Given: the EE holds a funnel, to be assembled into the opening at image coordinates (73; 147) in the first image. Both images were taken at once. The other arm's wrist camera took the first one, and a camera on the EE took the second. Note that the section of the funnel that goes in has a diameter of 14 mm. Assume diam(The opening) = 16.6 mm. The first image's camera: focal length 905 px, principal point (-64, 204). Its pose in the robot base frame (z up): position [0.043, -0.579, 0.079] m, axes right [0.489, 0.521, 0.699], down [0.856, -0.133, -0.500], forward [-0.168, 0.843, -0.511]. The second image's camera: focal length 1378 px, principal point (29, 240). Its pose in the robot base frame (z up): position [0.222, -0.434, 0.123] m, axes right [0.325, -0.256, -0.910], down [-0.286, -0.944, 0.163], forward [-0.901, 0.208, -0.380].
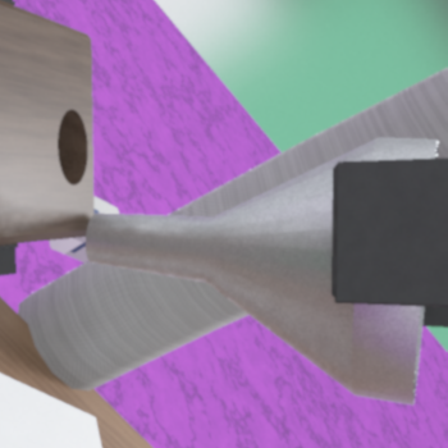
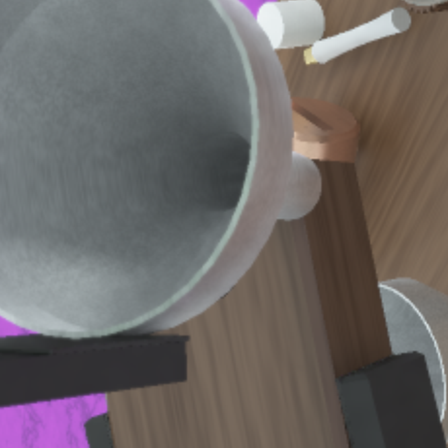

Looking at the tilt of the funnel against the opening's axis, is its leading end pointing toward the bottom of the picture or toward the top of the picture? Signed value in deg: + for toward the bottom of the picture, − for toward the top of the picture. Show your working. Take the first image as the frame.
Leading end at (94, 237)
30 mm back along its center line: (230, 251)
If it were straight, that would be at (229, 239)
The difference has a component of 13.1 px toward the bottom of the picture
At about 4.78 px/mm, that's 13.1 / 4.78 = 2.7 mm
Its rear end leans asin(2.7 / 30) = 5° that way, so its leading end points toward the top of the picture
Answer: -5
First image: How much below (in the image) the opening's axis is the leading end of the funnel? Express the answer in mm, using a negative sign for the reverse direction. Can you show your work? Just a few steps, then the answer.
Leading end at (94, 237), opening at (73, 147)
Gap along the axis ≈ 1.4 mm
Pushed straight in, it lands at (88, 237)
Its miss has a component of 90.7 px toward the bottom of the picture
Scale that way ≈ 4.48 px/mm
Offset = 90.7 / 4.48 = 20.2 mm
Answer: +20.2
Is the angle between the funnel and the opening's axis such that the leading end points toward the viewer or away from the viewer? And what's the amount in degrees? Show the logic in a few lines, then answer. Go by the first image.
Leading end at (94, 237)
30 mm back along its center line: (230, 251)
If it were straight, that would be at (229, 239)
The difference has a component of 1.4 px away from the viewer
At about 1.23 px/mm, that's 1.4 / 1.23 = 1.1 mm
Its rear end leans asin(1.1 / 30) = 2° that way, so its leading end points toward the viewer
Answer: 2 degrees toward
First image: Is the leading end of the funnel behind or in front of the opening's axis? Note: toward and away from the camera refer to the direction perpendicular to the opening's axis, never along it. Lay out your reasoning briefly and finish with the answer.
The first image: leading end at (94, 237), opening at (73, 147)
The second image: leading end at (289, 186), opening at (201, 256)
Let g be the gap along the axis, d the offset away from the first image's camera, and s the offset downward in the first image
s ≈ 20.2 mm
In the first image it looks 3.9 mm out along the axis: 0.92 g + 0.39 d - 0.02 s = 3.9
In the second image it looks -11.5 mm across the axis (down is positive): -0.98 d - 0.2 s = -11.5
Solving: g = 1.5 mm, d = 7.6 mm
Answer: Behind
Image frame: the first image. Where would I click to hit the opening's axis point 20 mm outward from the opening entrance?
(162, 143)
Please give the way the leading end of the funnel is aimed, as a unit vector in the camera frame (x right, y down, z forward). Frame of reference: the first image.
[-0.87, -0.08, 0.49]
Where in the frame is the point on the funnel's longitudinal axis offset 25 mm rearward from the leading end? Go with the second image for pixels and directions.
(222, 171)
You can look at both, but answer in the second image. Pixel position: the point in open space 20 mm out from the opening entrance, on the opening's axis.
(136, 258)
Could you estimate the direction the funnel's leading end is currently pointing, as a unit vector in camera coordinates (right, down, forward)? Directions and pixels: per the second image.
[0.56, 0.06, 0.82]
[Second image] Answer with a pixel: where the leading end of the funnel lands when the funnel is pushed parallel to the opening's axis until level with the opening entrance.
(293, 186)
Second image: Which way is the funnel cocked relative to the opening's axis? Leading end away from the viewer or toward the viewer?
Away
